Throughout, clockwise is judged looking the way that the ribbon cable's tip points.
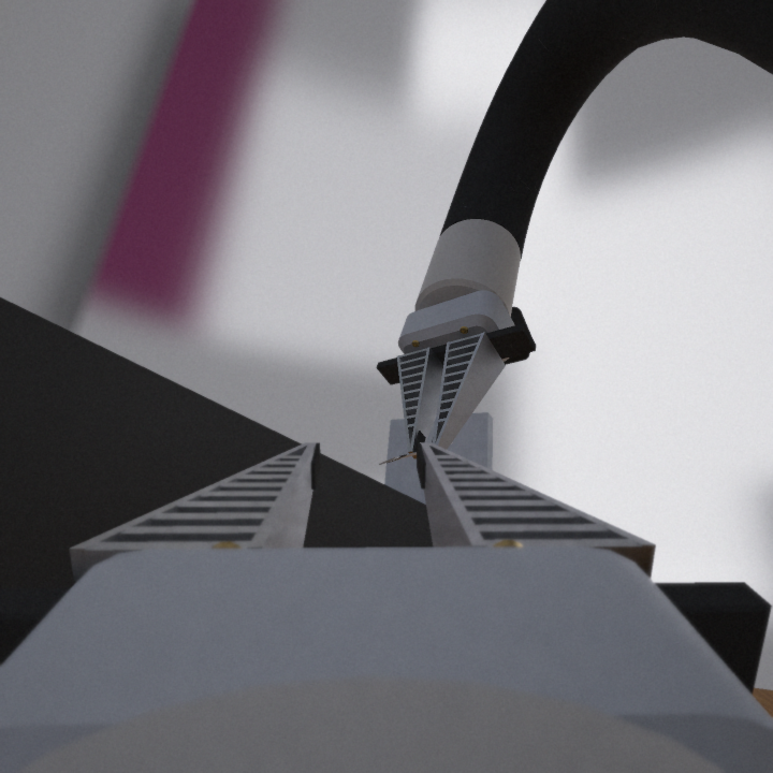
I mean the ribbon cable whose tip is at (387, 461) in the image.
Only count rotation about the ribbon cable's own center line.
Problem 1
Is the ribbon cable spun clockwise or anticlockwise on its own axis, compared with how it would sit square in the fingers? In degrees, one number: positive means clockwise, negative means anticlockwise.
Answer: 11.8
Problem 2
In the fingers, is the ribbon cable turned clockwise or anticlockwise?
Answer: Clockwise
